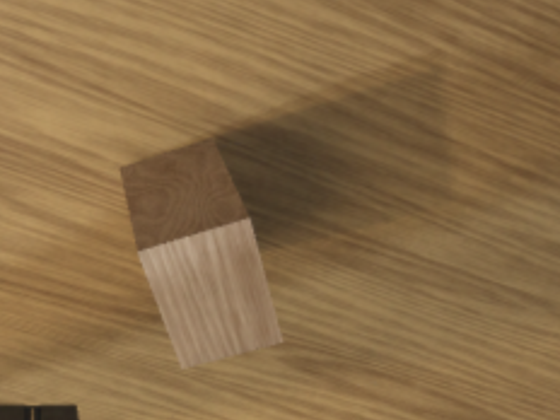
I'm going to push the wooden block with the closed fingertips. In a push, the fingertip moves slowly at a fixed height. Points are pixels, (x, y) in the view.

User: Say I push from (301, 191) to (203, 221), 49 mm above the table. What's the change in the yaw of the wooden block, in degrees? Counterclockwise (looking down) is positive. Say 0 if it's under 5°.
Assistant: 31

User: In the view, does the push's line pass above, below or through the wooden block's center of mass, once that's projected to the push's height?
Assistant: Above it

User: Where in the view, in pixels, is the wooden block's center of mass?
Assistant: (197, 250)
